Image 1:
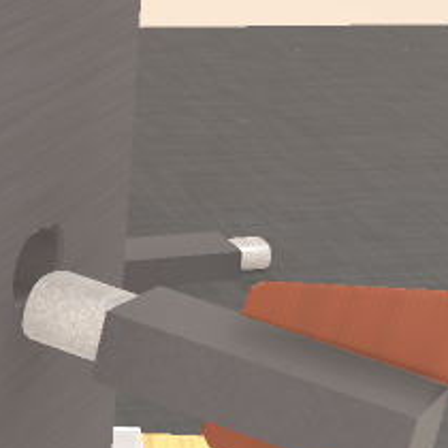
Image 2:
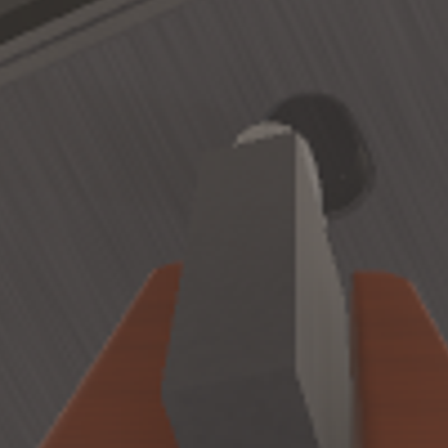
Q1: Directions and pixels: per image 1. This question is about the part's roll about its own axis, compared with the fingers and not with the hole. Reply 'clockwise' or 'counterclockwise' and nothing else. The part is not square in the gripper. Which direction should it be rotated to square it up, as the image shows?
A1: clockwise
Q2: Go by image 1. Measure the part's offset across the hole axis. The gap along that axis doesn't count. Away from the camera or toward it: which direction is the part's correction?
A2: Toward the camera.
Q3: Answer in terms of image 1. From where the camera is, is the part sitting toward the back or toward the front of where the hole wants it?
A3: back
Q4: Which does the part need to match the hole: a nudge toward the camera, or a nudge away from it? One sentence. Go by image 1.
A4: It needs a nudge toward the camera.
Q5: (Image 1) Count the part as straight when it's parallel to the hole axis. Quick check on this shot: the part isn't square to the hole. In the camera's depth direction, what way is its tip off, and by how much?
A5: Toward the camera, 3°
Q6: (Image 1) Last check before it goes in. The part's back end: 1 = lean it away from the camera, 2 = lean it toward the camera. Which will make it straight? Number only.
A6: 2
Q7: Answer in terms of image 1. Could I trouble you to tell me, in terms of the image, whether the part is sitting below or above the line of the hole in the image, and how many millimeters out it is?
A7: Below, 3.5 mm
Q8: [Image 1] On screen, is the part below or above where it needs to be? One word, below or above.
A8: below
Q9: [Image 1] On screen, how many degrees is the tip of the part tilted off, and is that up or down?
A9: 6°, up
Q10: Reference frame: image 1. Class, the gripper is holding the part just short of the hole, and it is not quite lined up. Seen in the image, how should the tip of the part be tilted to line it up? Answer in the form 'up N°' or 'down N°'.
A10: down 6°
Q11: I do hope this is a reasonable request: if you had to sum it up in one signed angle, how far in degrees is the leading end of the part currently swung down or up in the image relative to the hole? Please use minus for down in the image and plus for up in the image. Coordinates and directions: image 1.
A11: +6°
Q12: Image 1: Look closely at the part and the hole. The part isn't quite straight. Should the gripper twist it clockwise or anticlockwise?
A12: anticlockwise
